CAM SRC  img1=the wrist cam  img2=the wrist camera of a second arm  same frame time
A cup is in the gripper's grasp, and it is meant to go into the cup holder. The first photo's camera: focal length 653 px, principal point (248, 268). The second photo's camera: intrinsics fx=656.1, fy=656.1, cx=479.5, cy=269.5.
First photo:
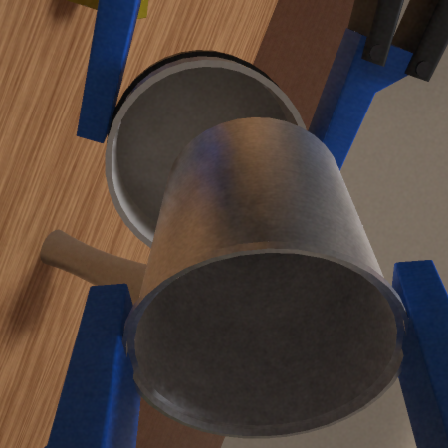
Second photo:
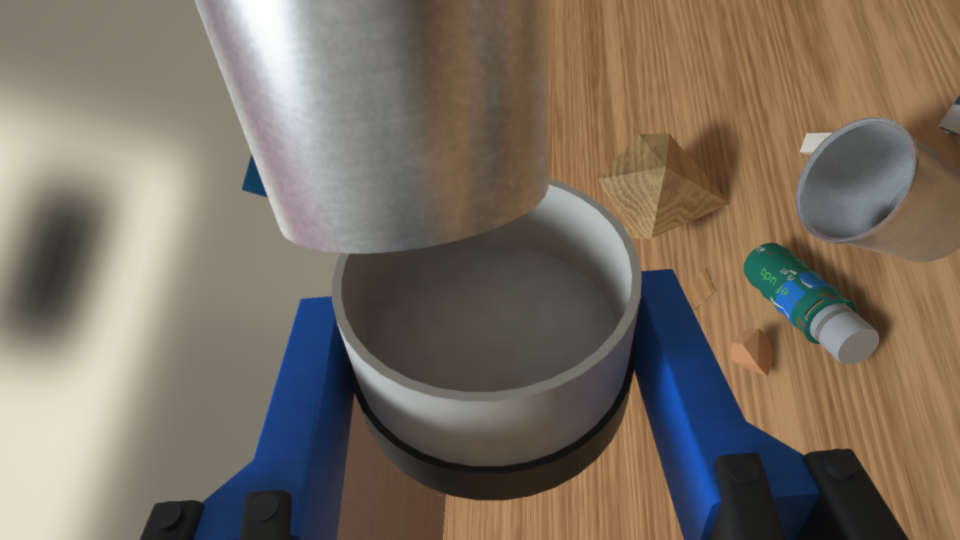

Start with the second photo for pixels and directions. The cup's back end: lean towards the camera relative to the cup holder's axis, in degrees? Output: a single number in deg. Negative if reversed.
-22
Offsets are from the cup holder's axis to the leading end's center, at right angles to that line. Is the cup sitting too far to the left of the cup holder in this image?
Yes
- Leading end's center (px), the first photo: (254, 195)
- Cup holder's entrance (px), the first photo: (210, 168)
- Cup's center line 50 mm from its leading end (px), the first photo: (264, 332)
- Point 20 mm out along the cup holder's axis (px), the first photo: (214, 183)
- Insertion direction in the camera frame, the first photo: [-0.12, -0.34, 0.93]
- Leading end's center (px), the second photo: (415, 198)
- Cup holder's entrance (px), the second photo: (484, 268)
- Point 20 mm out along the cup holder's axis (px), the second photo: (478, 191)
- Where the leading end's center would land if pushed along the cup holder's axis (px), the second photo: (427, 271)
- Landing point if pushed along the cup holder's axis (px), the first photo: (246, 180)
